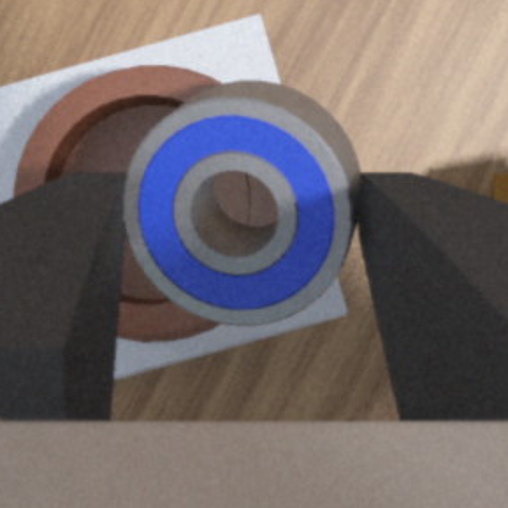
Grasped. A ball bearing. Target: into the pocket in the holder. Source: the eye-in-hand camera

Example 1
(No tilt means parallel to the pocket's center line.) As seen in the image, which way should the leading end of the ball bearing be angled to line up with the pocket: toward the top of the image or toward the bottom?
bottom

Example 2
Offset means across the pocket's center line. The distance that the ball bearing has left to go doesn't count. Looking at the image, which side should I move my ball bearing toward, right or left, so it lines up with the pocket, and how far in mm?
Left, 12.6 mm

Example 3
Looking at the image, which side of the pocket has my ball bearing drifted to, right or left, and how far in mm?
Right, 12.6 mm

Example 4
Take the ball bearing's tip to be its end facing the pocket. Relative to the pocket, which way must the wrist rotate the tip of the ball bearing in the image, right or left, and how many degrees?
Left, 11 degrees

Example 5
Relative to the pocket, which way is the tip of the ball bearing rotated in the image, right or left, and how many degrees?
Right, 11 degrees

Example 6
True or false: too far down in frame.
False

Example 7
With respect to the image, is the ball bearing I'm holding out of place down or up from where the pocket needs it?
up
